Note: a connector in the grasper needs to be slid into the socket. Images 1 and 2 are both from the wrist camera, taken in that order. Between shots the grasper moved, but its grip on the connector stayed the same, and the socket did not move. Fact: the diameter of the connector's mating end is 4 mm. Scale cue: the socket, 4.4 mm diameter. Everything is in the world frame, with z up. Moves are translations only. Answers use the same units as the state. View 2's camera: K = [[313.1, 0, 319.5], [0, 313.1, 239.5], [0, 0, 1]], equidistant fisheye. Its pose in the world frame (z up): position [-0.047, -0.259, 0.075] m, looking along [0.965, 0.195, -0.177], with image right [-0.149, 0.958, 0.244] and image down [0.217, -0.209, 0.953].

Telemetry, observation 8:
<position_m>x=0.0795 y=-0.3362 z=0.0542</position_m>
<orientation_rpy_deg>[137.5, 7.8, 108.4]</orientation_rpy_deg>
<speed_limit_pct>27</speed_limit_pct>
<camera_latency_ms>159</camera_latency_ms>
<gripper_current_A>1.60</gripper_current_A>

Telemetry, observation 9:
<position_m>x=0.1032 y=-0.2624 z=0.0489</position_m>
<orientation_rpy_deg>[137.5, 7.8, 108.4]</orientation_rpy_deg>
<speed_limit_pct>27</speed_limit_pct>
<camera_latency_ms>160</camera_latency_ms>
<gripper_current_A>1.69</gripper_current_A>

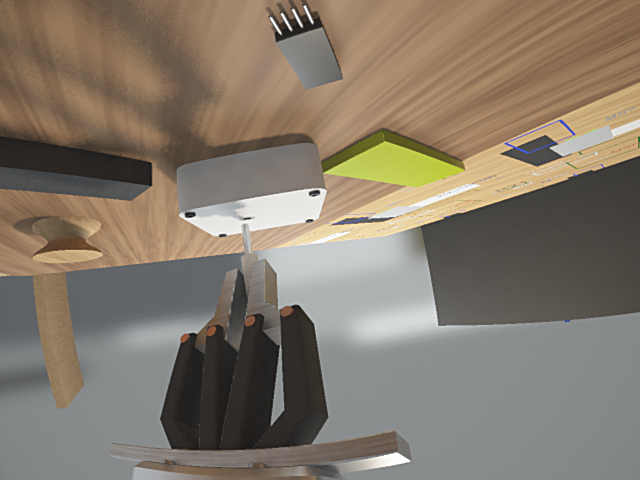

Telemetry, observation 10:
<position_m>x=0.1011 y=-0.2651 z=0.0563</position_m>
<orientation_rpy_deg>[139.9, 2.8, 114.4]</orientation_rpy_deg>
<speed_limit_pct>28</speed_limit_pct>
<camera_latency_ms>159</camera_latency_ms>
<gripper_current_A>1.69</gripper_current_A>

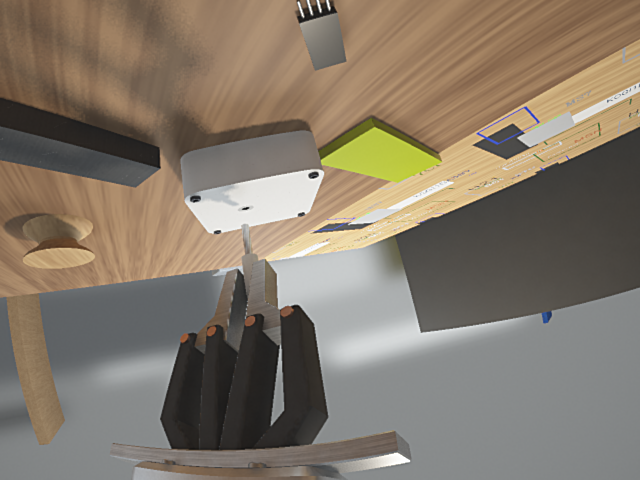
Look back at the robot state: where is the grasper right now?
x=0.1011 y=-0.2651 z=0.0563
